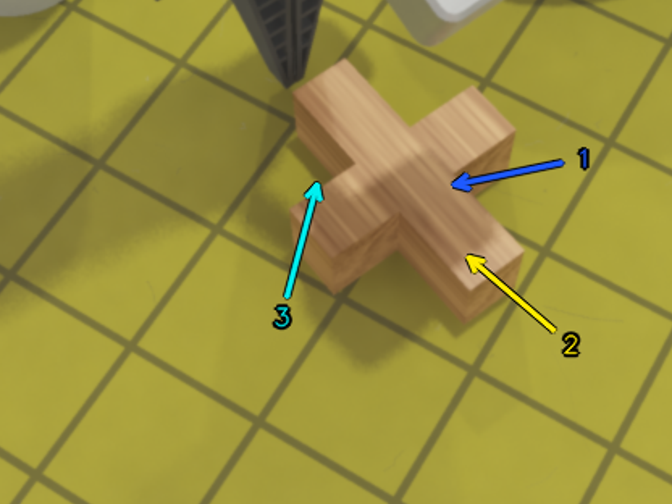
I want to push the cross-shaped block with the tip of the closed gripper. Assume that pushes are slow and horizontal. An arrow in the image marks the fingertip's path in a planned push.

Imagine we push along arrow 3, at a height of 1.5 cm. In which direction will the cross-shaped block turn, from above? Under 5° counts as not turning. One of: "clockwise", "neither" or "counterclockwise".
clockwise
